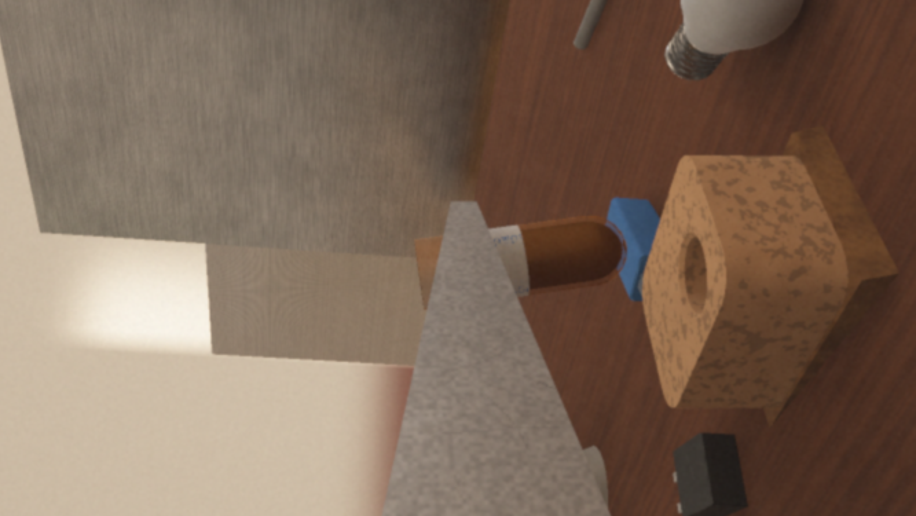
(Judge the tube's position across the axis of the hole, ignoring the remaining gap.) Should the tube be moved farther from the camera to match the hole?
Yes
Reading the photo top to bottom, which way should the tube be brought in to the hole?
Toward the bottom
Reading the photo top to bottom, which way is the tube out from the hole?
Toward the top
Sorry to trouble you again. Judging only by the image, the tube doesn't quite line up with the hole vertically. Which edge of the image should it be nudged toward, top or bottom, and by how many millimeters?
Bottom, 5.9 mm
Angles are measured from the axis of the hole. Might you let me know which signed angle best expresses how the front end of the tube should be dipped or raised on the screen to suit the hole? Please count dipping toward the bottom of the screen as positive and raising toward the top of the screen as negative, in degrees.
+8°
